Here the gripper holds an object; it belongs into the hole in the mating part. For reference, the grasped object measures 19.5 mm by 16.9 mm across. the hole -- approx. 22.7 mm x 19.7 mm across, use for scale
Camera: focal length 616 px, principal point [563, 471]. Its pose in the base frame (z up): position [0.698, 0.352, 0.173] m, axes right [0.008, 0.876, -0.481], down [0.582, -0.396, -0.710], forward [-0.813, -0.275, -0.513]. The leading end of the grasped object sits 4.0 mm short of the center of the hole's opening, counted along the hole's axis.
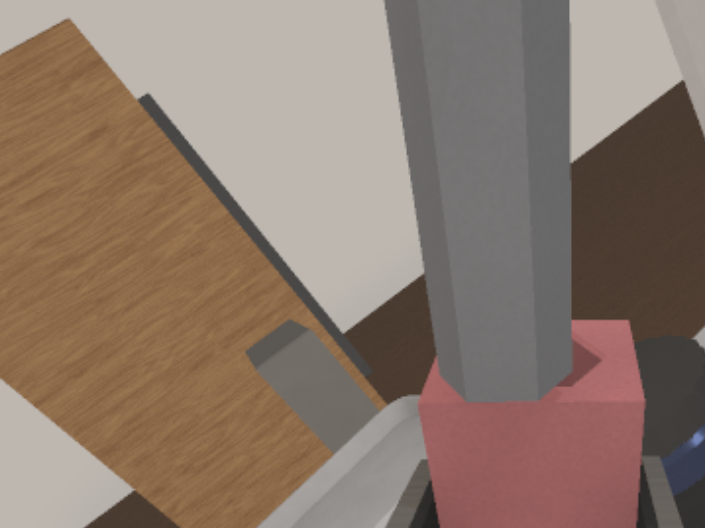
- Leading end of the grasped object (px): [505, 373]
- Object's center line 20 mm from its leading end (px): [495, 232]
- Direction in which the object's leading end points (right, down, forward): [0.01, 0.80, 0.59]
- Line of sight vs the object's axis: 63°
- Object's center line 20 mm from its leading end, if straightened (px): [494, 232]
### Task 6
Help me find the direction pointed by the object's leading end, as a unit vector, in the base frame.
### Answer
[-0.01, -0.47, -0.88]
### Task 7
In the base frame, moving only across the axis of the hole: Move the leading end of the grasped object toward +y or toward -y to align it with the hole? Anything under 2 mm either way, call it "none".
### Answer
+y
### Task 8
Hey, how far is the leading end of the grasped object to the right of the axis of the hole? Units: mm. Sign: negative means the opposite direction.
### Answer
-4.8
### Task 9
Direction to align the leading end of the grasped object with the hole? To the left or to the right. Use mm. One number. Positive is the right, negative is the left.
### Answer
+4.8
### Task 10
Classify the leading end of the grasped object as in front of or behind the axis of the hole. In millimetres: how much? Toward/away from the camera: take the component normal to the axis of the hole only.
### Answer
13.3 mm in front
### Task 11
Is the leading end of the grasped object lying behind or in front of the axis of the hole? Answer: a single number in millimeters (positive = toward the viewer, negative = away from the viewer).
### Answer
+13.3
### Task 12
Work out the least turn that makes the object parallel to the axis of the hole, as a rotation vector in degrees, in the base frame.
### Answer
[0, 0, 0]
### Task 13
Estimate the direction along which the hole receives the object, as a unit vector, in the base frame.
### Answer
[-0.01, -0.47, -0.88]
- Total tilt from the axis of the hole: 0°
